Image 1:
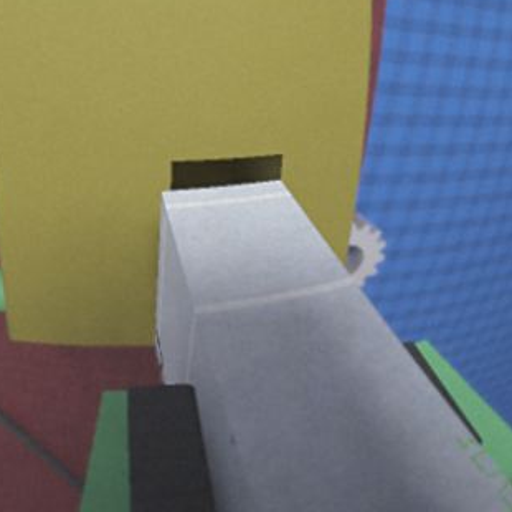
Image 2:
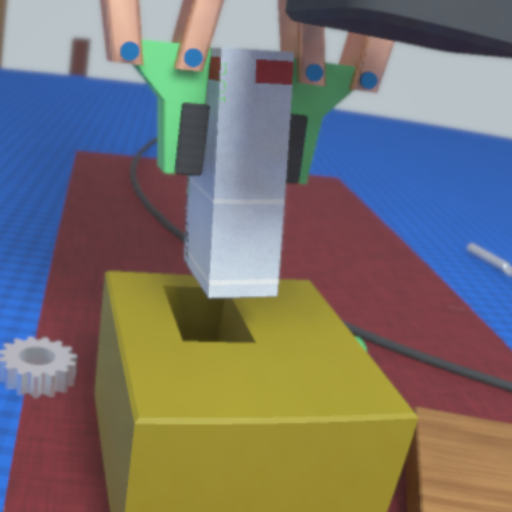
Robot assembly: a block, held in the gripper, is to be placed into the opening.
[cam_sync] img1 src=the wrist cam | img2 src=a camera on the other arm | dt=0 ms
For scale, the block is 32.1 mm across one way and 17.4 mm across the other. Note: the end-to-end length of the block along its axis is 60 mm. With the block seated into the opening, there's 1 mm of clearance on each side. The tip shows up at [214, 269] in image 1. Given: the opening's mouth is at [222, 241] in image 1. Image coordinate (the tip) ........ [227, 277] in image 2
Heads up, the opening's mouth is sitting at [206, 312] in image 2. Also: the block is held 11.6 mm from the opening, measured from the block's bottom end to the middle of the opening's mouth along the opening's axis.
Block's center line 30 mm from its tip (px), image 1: [272, 420]
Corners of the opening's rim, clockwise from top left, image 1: [171, 160], [283, 153], [266, 305], [165, 314]
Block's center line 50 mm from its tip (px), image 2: [238, 87]
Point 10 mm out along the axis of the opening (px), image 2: [211, 279]
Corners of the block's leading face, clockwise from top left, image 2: [184, 260], [243, 260], [276, 296], [208, 298]
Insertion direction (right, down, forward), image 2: [-0.13, 0.94, 0.32]
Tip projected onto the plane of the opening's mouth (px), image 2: [221, 316]
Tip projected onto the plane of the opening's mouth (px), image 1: [203, 233]
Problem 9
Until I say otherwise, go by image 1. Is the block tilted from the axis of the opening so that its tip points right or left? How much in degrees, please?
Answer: Left, 2°
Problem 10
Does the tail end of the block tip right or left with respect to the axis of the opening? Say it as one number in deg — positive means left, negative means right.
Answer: -2
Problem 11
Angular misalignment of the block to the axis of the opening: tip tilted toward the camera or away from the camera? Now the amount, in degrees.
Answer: Toward, 7°
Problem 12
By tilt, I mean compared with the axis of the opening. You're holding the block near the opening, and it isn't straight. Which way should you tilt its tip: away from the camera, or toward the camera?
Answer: away
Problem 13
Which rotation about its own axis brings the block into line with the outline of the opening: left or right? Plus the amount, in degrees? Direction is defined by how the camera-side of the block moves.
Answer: 0°
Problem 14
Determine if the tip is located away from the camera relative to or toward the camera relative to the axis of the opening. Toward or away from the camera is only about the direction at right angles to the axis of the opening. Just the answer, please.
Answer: Toward
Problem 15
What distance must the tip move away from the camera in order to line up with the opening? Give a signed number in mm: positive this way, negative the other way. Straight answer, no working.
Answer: 3.2
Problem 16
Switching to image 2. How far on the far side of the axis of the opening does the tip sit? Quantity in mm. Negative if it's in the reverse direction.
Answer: -1.1
